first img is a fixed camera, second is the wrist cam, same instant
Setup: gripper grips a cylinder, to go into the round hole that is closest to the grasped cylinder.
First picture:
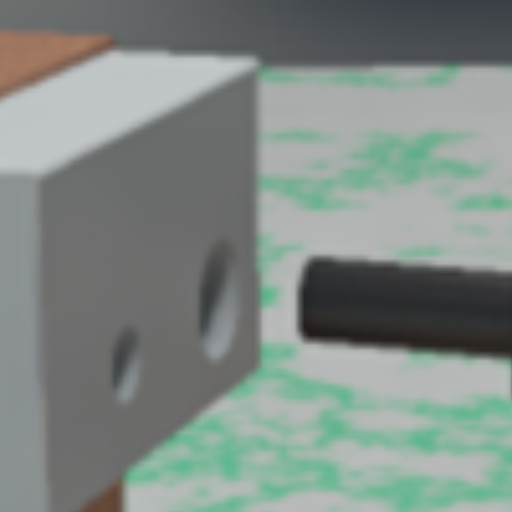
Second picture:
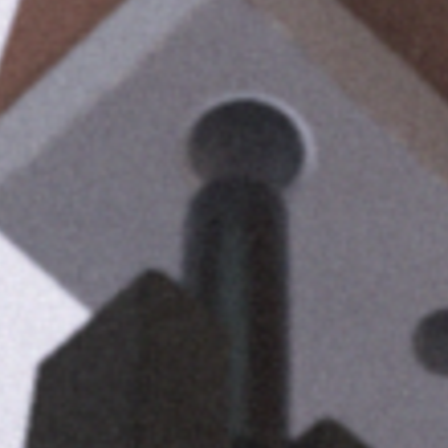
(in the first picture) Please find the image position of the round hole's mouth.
(219, 299)
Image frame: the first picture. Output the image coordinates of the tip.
(309, 299)
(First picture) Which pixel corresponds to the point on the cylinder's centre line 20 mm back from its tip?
(495, 315)
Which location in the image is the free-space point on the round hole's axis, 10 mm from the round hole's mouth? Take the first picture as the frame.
(309, 306)
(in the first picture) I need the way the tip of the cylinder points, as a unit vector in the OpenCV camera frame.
[-0.95, -0.11, 0.30]
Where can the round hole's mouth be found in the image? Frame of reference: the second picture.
(245, 156)
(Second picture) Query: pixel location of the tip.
(237, 221)
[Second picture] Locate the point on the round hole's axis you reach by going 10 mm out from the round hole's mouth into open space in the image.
(243, 216)
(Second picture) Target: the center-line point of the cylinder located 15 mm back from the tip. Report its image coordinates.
(232, 327)
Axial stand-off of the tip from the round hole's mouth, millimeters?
10.0 mm
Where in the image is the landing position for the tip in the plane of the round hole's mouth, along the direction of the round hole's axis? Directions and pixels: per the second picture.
(240, 160)
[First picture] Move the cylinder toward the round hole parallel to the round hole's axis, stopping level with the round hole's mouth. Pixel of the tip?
(219, 292)
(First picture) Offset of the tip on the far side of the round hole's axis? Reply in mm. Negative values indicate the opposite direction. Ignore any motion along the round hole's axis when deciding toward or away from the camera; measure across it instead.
-0.2
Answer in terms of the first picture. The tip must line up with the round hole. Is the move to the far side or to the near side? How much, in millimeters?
far side, 0.2 mm
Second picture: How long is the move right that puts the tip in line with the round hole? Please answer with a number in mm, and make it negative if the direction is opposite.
+0.5
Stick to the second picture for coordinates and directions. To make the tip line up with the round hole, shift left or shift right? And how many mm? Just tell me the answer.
right, 0.5 mm
